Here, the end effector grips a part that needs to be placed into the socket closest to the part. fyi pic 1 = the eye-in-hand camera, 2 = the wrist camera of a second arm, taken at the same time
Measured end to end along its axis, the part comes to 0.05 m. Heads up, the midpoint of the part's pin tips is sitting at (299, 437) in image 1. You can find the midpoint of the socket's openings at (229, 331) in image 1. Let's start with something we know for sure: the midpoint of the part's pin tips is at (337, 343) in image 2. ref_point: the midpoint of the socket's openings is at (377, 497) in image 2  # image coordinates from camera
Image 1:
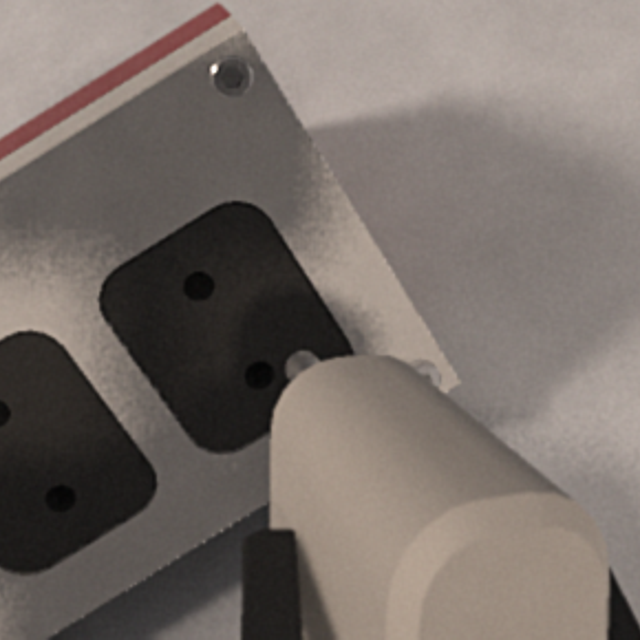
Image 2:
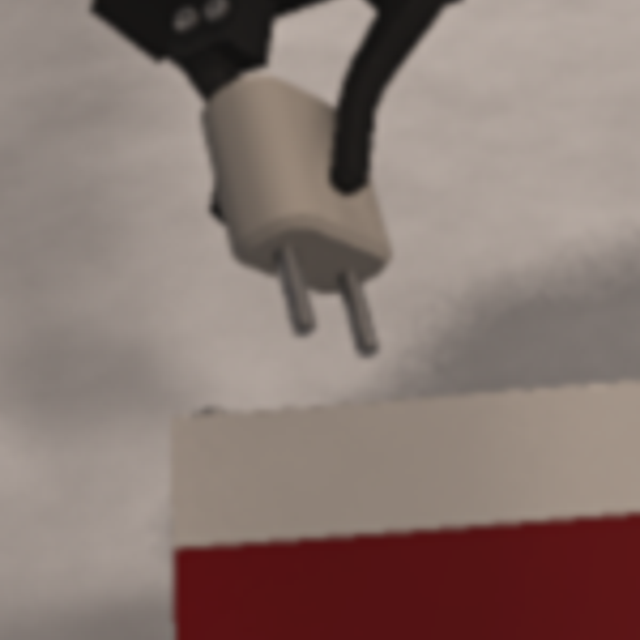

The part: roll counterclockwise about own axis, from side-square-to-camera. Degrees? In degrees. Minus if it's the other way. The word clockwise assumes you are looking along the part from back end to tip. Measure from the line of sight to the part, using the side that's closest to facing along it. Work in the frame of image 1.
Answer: -34
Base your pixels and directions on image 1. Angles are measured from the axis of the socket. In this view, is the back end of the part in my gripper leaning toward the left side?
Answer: No
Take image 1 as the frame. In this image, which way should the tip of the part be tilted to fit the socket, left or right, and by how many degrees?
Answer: Right, 10 degrees
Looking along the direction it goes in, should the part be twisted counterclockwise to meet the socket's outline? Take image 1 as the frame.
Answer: Yes.
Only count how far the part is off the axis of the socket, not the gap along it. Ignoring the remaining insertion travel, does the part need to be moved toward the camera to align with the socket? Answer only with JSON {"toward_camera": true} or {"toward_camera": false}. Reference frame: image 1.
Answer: {"toward_camera": true}
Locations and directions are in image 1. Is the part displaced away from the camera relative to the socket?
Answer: Yes
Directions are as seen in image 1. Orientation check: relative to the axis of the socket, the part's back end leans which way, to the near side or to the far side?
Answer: near side
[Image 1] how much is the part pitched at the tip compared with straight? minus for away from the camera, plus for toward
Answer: -5°
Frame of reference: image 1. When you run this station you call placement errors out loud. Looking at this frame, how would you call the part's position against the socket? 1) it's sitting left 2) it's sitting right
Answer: 2
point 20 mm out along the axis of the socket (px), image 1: (241, 394)
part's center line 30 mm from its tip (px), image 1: (397, 575)
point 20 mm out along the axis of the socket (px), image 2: (370, 389)
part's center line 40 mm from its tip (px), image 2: (288, 155)
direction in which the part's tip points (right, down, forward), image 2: [0.28, 0.90, -0.33]
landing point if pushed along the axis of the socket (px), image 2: (346, 507)
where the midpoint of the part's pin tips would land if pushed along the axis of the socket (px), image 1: (269, 331)
